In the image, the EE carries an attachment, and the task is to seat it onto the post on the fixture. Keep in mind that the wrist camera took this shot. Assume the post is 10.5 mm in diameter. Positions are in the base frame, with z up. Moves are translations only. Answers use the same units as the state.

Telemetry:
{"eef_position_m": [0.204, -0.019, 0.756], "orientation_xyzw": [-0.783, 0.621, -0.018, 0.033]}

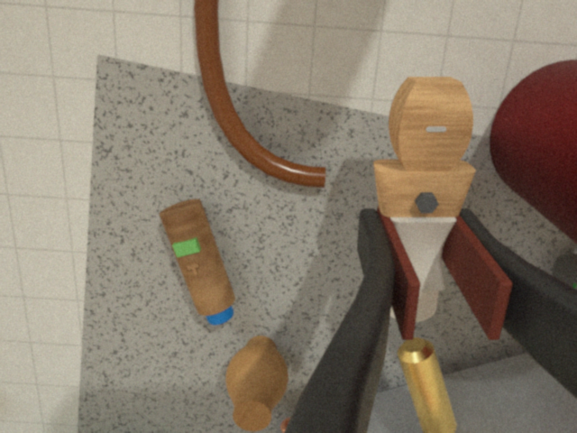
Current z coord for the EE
0.756
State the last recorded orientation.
[-0.783, 0.621, -0.018, 0.033]
